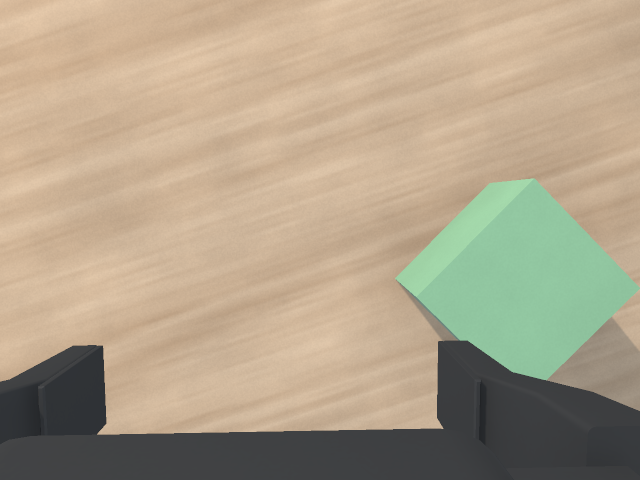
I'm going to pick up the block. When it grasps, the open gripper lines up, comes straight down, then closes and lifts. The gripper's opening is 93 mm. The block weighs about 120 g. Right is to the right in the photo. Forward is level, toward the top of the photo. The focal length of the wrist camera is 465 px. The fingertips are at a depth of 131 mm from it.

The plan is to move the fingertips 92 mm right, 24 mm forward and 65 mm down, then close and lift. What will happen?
It's held firmly, and lifts cleanly.

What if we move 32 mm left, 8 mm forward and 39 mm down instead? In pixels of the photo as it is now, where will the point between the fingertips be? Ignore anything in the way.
(191, 321)

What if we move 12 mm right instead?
(314, 381)

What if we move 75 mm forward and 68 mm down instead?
(283, 142)

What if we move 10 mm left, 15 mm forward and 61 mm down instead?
(259, 288)

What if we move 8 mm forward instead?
(272, 354)
